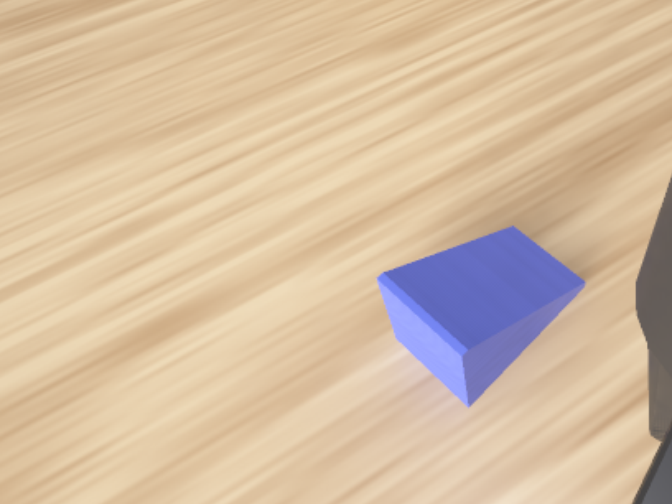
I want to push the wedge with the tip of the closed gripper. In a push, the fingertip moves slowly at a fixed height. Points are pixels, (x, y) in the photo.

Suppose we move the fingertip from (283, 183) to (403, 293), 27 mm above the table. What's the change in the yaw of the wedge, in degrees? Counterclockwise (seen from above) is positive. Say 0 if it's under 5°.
17
